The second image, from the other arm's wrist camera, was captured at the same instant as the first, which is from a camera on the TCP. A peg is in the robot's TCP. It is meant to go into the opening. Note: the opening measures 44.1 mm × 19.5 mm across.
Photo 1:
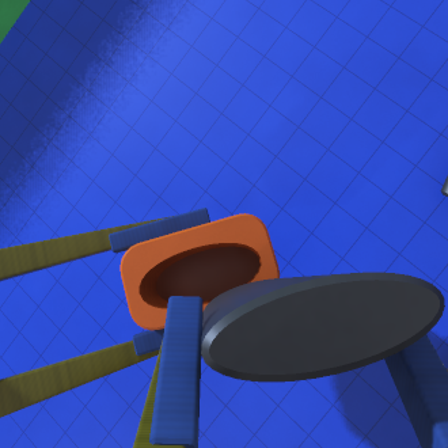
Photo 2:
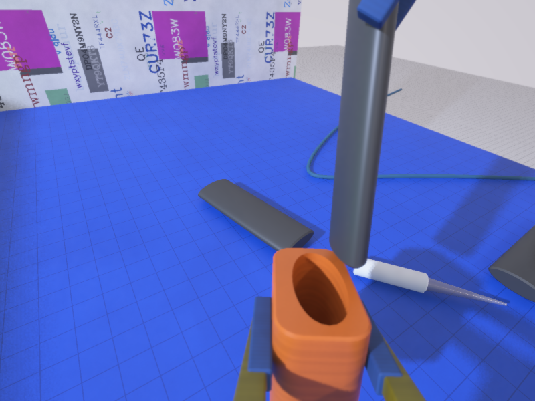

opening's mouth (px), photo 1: (200, 275)
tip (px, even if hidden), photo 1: (259, 302)
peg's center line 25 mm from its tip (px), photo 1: (267, 305)
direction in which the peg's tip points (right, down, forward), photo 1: [-0.02, 0.26, 0.96]
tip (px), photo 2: (346, 248)
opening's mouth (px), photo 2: (318, 282)
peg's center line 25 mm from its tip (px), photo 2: (352, 190)
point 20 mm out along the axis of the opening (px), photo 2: (323, 233)
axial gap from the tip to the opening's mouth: 5.3 mm
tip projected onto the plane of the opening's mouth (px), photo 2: (345, 259)
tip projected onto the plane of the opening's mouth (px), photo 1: (259, 302)
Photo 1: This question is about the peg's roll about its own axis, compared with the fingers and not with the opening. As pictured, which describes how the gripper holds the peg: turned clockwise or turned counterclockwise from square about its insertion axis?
It's held turned counterclockwise from square.
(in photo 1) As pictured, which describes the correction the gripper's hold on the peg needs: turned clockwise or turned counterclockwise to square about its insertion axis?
It needs to be turned clockwise.
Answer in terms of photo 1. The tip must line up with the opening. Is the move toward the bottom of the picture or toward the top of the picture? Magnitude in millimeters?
8.7 mm up
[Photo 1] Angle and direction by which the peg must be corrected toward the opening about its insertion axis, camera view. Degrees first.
4° counterclockwise
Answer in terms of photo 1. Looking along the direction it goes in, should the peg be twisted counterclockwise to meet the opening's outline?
Yes.
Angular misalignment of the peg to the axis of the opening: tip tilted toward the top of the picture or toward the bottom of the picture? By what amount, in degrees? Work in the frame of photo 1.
1° down
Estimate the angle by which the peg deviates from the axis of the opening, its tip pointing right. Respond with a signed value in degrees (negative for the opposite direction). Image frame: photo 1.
-4
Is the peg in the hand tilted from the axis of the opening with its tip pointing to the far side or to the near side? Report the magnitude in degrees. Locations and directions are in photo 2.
4° to the near side
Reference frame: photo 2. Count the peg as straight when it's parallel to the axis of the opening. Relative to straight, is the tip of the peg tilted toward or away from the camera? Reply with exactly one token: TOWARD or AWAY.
TOWARD
